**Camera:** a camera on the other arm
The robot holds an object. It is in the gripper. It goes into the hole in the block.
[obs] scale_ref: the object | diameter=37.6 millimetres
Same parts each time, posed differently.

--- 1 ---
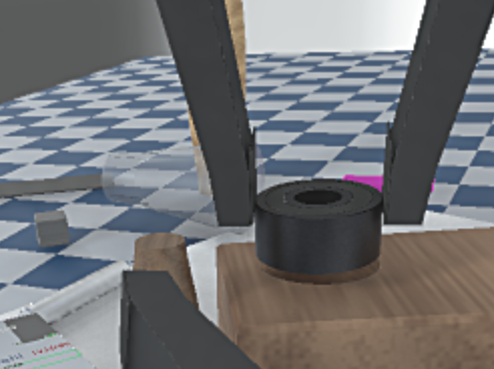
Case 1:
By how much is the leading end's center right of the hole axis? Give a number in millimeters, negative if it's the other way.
-1
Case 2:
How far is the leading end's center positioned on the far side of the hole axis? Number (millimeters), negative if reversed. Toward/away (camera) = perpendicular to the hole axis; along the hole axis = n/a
-17
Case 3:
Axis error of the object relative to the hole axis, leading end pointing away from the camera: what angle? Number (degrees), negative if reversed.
2
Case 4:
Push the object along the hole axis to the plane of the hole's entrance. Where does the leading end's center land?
(316, 281)
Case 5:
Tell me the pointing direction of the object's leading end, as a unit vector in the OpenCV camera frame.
[0.10, 0.89, 0.45]
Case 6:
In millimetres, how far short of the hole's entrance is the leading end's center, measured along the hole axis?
10 mm

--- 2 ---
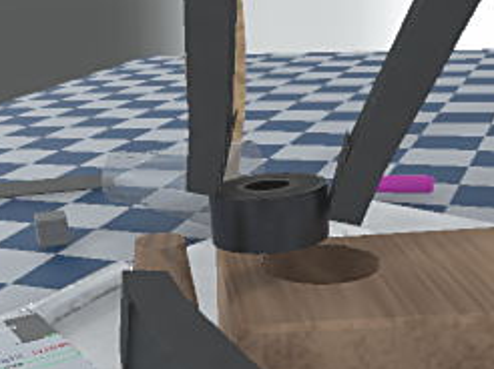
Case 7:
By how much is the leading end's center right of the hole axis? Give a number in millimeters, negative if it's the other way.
-16
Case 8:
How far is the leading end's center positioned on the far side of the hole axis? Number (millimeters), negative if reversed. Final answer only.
-4
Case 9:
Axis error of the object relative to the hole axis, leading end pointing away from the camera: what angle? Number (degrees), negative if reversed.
-3
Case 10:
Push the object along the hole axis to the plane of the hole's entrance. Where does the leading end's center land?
(269, 267)
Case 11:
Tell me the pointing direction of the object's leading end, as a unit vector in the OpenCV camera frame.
[0.12, 0.92, 0.36]
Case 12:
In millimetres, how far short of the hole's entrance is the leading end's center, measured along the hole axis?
11 mm

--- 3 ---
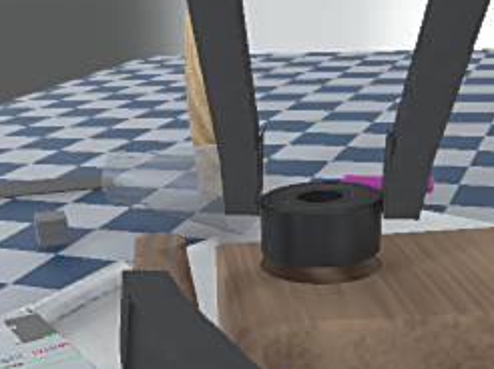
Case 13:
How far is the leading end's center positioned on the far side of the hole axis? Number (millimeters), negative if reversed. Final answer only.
-4
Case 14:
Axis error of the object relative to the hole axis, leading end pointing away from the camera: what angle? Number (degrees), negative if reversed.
0
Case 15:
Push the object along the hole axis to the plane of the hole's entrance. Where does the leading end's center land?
(319, 266)
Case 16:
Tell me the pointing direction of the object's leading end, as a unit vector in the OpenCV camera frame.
[0.11, 0.91, 0.40]
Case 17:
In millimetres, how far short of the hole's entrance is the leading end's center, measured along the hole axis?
7 mm

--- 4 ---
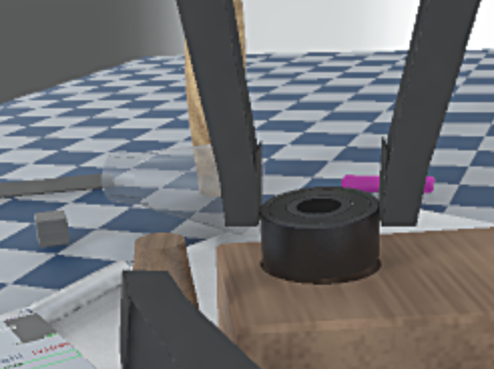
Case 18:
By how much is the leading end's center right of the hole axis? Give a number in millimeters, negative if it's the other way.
0
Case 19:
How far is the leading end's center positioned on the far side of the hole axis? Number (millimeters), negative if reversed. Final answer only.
0
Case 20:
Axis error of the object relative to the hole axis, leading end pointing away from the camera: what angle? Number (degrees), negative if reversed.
4
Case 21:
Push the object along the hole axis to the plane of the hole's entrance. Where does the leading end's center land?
(319, 262)
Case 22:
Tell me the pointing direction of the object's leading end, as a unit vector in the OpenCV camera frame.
[0.15, 0.87, 0.46]
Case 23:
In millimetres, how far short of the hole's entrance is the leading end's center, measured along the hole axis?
3 mm

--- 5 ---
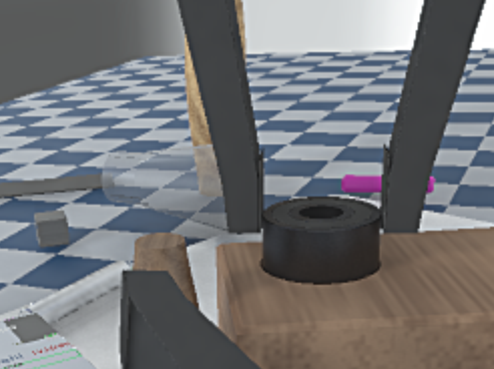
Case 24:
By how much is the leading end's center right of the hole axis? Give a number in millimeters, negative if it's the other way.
0
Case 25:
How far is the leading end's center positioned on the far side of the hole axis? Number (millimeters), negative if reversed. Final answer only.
0
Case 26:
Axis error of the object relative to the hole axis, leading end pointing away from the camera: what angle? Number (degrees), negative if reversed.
0
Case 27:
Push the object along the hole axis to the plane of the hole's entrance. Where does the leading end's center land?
(319, 262)
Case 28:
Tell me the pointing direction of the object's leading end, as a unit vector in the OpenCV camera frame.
[0.08, 0.91, 0.42]
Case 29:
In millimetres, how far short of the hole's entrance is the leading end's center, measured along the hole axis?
0 mm

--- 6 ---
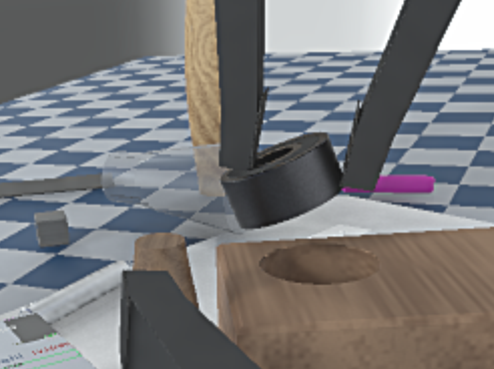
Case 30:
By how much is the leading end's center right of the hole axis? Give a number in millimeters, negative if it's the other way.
-10
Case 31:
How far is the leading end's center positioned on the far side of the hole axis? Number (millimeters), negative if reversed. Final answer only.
9
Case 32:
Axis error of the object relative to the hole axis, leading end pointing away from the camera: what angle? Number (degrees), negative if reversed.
-1
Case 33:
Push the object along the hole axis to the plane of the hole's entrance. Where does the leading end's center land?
(290, 253)
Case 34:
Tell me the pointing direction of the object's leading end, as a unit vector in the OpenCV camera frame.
[0.42, 0.86, 0.29]
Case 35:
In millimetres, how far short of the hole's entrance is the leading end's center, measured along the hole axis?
18 mm

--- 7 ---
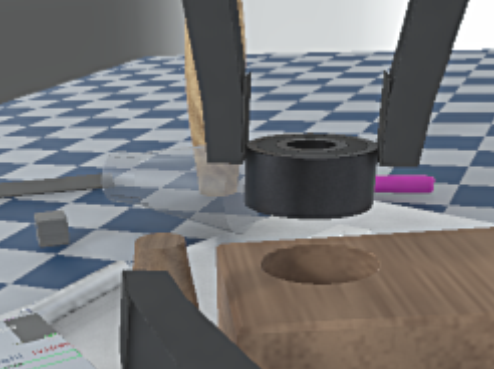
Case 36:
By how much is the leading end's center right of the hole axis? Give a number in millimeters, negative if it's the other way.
-4
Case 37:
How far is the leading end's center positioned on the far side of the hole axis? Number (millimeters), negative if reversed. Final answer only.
-20
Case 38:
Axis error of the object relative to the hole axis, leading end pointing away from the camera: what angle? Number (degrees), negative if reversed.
-2
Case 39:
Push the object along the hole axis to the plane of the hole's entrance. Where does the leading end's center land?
(305, 285)
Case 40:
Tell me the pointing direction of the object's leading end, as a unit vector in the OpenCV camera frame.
[0.03, 0.92, 0.40]
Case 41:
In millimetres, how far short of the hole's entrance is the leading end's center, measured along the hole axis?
27 mm

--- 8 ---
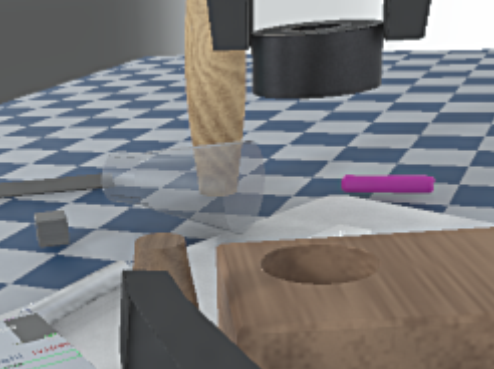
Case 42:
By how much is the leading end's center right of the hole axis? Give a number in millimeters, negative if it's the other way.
-3
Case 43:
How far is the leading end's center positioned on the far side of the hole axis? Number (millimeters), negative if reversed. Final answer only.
-4
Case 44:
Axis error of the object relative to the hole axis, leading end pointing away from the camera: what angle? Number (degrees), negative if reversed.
0
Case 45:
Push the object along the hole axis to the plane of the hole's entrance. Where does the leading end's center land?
(311, 266)
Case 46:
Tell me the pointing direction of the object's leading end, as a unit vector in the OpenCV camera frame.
[0.10, 0.91, 0.41]
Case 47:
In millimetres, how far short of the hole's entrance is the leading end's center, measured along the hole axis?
58 mm
